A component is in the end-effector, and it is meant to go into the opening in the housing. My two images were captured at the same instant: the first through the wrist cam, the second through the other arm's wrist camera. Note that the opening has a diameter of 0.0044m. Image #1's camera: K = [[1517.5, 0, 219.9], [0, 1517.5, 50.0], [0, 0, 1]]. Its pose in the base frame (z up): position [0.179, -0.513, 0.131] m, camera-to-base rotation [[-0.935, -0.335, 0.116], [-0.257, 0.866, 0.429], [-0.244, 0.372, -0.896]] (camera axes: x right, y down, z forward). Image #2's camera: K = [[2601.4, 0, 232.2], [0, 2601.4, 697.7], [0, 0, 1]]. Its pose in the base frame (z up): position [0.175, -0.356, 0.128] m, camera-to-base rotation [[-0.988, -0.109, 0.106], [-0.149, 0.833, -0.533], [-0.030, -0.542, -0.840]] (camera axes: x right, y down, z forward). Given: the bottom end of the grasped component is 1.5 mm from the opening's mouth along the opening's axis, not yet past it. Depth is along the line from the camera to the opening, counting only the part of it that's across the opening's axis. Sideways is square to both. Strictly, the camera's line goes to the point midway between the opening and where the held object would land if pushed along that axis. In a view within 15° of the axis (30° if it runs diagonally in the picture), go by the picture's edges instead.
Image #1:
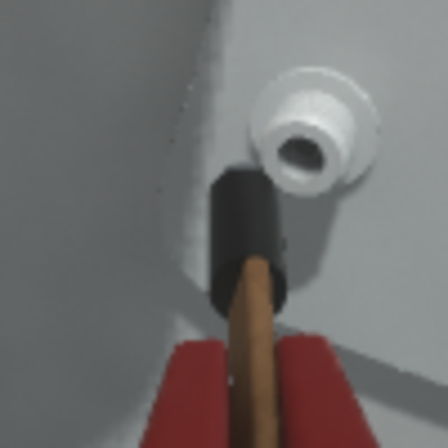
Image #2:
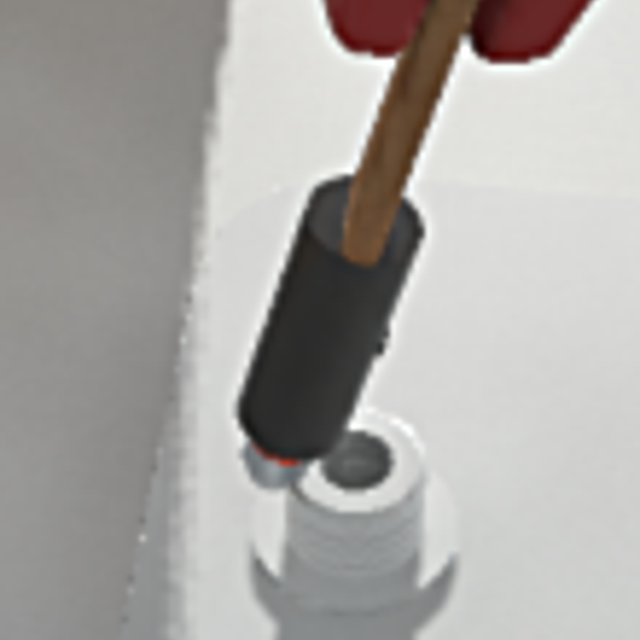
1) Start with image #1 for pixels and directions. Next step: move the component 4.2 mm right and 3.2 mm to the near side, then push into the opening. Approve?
Not yet. Tilt the component's back end 14° left and 6° to the far side, pivoting on its tip. Then make that move, and slide it straight in.
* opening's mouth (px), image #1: (301, 158)
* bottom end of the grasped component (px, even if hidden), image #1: (242, 173)
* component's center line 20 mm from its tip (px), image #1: (248, 289)
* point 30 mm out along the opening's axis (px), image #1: (219, 339)
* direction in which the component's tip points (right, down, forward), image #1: [-0.01, -0.38, 0.92]
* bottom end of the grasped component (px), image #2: (269, 474)
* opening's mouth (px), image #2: (355, 460)
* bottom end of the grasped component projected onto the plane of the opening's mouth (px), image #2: (270, 489)
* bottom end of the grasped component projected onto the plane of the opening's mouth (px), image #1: (245, 166)

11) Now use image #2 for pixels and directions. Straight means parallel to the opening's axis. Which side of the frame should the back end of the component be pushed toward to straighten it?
Left

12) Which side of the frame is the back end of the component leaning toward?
Right
